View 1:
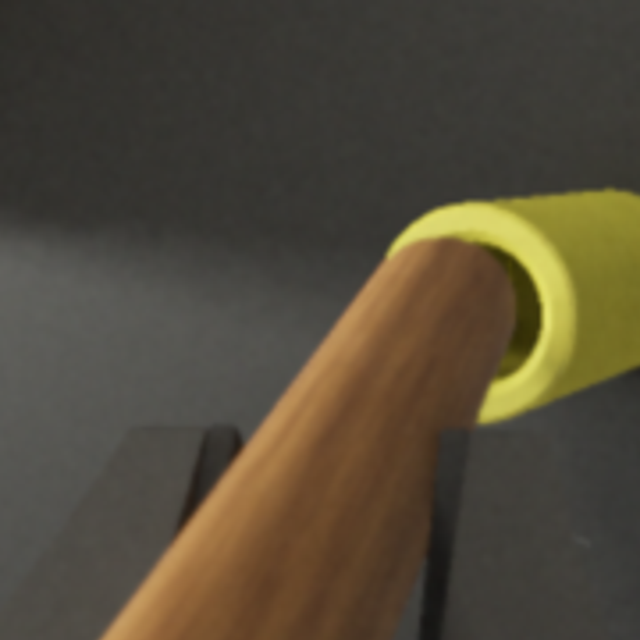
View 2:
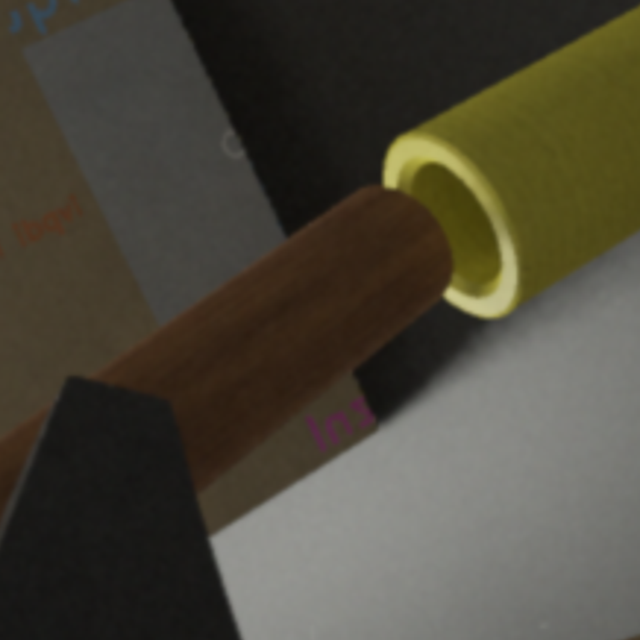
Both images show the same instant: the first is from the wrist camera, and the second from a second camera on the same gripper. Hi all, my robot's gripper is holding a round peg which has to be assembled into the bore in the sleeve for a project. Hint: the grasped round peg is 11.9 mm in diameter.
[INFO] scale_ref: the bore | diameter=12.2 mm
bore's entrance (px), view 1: (471, 314)
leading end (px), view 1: (442, 307)
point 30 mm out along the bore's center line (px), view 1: (300, 357)
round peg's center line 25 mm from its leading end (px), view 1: (389, 404)
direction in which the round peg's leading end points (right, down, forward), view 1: [0.11, -0.22, 0.97]
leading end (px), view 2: (395, 247)
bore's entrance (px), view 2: (447, 228)
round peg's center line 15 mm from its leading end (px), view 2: (290, 326)
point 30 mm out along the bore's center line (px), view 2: (168, 391)
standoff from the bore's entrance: 5.1 mm
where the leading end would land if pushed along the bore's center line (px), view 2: (439, 222)
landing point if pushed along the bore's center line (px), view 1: (467, 302)

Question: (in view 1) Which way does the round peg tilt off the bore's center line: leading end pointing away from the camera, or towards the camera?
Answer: away

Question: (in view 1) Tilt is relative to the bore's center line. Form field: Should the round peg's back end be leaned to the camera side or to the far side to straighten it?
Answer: The back end should be leaned 12° to the far side.

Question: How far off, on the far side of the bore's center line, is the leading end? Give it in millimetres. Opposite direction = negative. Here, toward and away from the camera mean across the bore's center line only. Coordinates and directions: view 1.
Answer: 0.2

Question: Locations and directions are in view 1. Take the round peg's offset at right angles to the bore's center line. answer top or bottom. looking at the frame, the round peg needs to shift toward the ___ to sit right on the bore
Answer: bottom

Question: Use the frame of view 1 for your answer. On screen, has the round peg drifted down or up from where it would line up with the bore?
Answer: Up

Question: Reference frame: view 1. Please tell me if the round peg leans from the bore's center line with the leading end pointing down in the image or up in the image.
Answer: up
